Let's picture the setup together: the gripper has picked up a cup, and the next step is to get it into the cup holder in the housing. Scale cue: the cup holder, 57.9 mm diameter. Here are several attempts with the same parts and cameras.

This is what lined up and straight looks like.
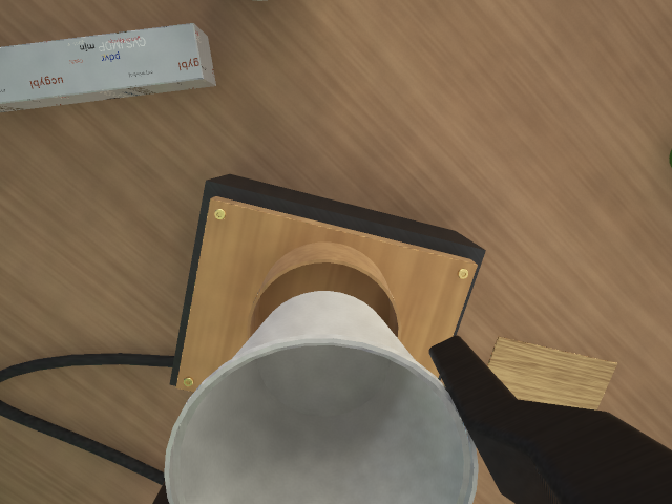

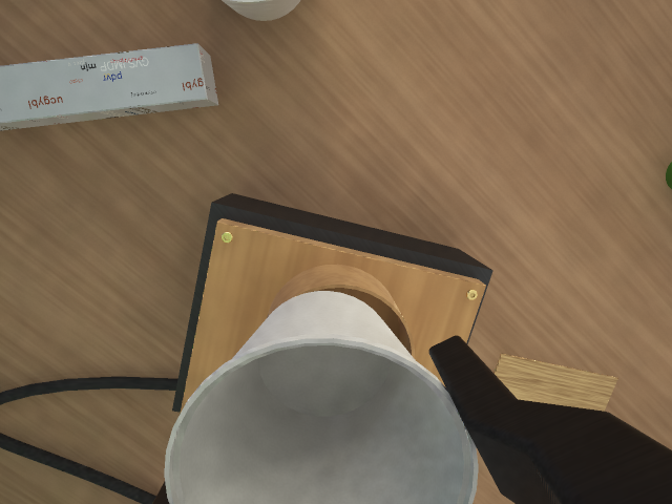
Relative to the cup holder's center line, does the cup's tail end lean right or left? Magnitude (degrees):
left, 2.0°
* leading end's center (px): (324, 356)

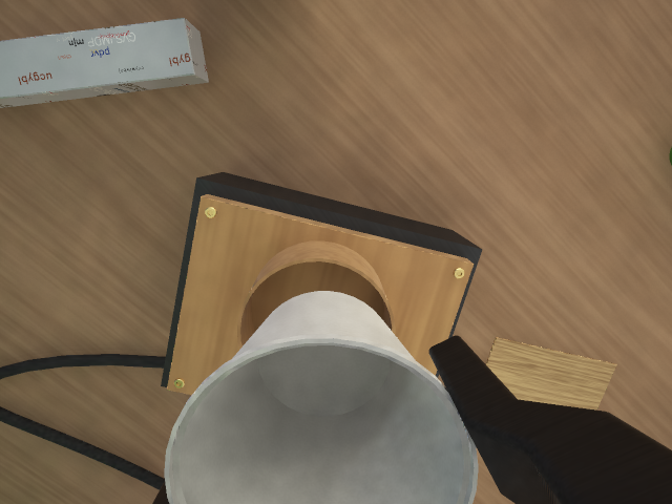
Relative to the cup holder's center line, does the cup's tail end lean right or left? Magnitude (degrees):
0.0°
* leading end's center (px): (324, 356)
